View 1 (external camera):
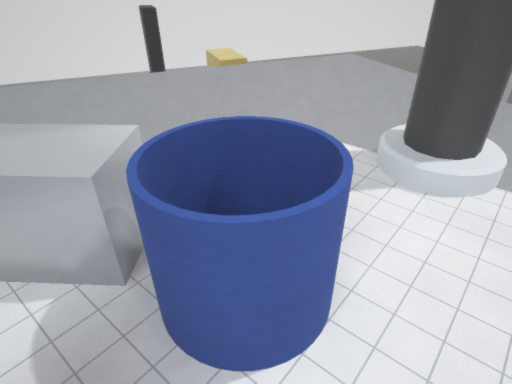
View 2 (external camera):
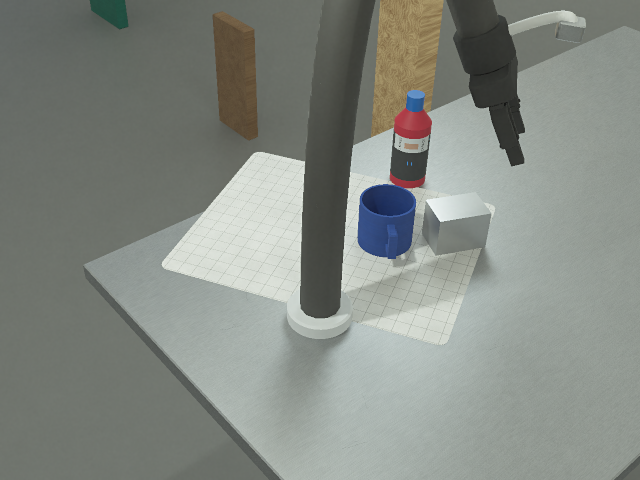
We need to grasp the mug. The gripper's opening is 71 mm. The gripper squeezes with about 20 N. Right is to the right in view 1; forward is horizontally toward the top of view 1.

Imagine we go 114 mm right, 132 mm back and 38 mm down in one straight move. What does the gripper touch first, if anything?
Nothing
